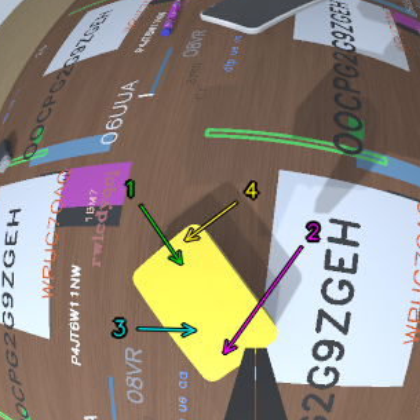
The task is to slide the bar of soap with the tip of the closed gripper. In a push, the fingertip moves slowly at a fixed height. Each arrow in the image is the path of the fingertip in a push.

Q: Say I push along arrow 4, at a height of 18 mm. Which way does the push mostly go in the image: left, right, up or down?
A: left

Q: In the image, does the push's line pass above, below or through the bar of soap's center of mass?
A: Above it

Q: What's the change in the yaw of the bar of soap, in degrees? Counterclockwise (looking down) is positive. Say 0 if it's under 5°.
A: 17
